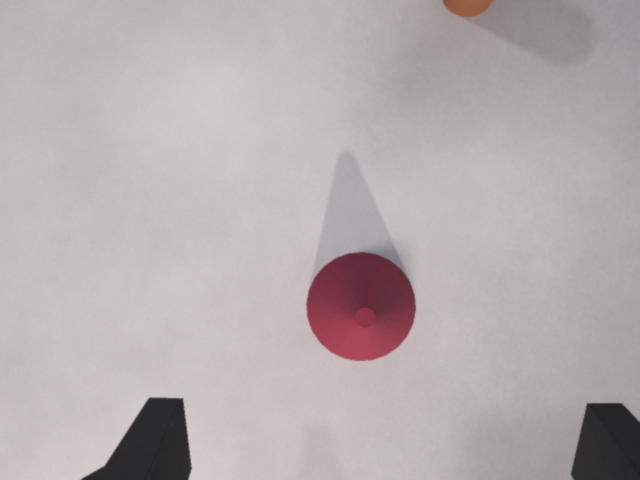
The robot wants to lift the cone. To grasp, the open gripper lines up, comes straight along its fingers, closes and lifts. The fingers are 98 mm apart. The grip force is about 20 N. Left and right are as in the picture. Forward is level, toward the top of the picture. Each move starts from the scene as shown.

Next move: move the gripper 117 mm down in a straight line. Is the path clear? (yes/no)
no

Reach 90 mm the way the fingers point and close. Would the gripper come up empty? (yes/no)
yes

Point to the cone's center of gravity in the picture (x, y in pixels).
[362, 309]

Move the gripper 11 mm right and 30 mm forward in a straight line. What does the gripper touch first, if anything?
Nothing
